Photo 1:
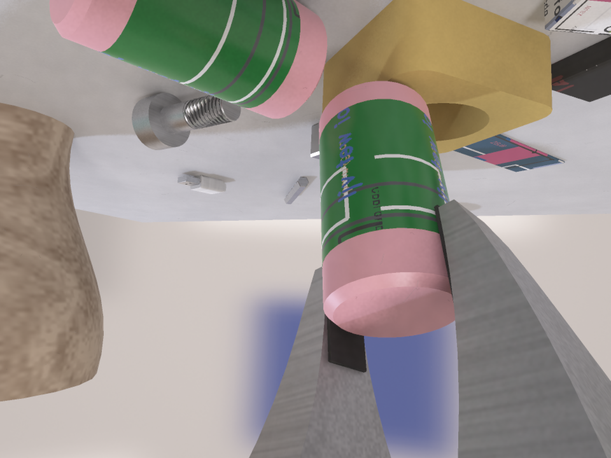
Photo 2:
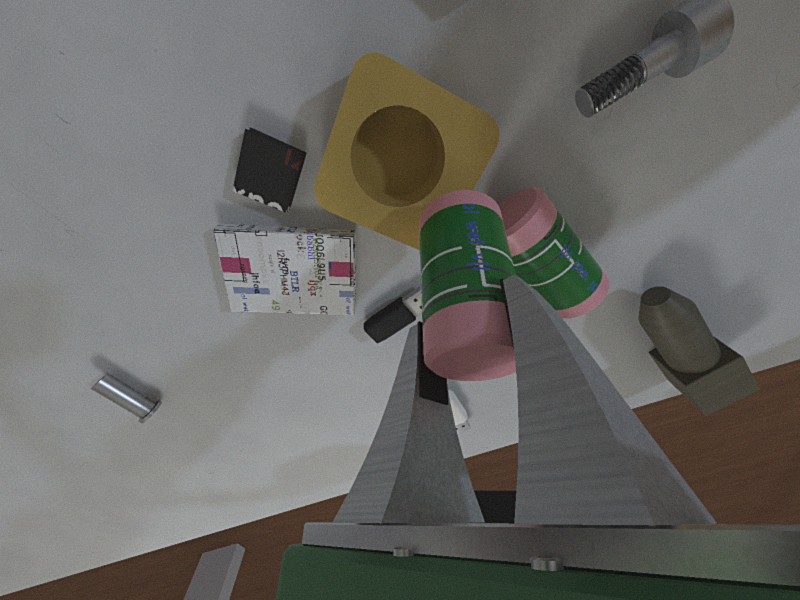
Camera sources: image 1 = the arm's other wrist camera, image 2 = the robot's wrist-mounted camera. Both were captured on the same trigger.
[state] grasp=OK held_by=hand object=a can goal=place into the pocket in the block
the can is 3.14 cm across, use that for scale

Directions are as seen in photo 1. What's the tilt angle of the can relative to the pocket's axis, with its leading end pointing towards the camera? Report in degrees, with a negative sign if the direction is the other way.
-26
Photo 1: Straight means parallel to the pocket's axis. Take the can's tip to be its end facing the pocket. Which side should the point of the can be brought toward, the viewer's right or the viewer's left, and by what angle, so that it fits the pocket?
The viewer's right, 8°
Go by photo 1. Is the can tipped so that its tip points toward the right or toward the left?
Its tip points toward the left.
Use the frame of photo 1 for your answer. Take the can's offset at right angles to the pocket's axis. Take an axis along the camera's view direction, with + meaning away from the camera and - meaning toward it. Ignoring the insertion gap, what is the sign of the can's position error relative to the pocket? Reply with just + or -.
-
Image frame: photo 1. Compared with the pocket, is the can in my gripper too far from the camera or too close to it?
It's too close to the camera.
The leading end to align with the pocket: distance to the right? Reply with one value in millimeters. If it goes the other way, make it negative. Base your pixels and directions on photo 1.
18.3
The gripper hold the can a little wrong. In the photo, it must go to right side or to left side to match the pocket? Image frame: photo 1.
Right side
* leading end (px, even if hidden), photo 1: (372, 121)
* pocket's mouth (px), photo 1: (432, 124)
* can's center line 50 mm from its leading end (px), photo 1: (391, 274)
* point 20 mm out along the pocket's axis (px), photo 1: (432, 182)
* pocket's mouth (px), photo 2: (398, 159)
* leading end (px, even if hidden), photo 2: (458, 219)
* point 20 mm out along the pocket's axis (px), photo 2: (400, 167)
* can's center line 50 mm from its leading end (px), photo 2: (474, 334)
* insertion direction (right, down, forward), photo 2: [-0.04, -0.49, 0.87]
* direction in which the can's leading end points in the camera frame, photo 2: [0.00, -0.83, 0.56]
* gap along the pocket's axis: 8.0 mm
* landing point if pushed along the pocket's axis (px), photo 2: (455, 214)
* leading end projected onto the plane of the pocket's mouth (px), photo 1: (373, 95)
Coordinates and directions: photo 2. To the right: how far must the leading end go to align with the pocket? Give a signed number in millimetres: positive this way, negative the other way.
-23.3
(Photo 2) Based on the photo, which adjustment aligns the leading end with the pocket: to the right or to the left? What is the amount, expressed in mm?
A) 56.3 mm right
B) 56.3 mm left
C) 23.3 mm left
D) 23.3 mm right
C
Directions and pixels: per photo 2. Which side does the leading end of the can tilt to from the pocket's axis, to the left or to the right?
right
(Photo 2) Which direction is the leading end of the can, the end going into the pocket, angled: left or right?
right
